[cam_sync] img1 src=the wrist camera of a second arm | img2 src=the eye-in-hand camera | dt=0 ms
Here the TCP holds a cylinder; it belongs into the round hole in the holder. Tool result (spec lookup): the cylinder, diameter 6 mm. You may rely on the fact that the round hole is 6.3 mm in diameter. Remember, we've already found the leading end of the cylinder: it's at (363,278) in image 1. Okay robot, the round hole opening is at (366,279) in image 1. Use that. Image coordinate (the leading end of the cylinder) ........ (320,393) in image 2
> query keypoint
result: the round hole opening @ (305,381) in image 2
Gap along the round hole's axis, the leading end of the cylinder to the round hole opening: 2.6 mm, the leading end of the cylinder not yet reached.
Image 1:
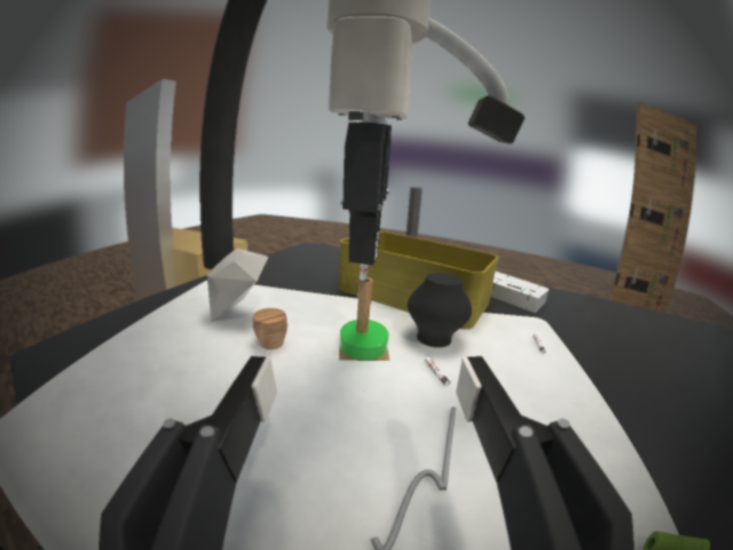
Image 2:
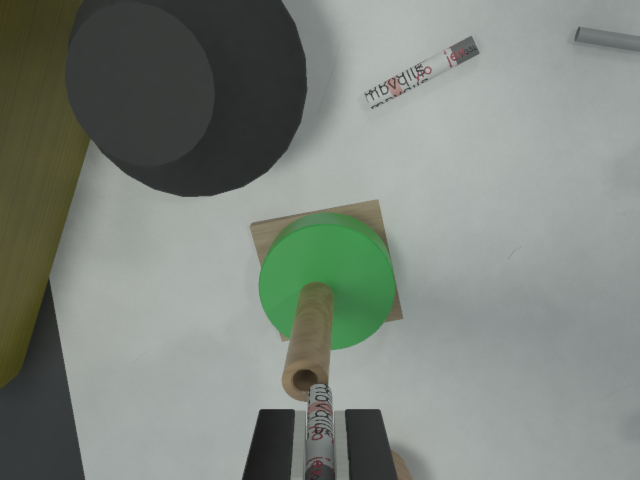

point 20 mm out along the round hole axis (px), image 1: (367,258)
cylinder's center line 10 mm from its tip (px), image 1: (363,268)
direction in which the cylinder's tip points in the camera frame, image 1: [-0.06, 0.88, 0.47]
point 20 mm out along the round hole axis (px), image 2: (298,430)
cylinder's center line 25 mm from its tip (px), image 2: (320,462)
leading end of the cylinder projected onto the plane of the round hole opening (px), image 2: (320,388)
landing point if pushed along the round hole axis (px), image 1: (363,281)
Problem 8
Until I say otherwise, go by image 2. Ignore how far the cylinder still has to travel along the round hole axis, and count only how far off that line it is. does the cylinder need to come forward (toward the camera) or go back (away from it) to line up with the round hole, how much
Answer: forward, 1.4 mm
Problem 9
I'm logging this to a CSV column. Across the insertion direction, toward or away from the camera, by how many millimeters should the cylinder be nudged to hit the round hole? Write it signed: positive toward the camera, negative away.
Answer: 1.4
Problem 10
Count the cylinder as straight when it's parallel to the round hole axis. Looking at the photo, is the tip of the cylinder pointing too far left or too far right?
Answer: It's pointing too far left.
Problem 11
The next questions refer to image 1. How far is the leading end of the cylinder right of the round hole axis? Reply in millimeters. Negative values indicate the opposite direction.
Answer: -2.3
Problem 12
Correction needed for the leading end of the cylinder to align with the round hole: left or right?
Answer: right
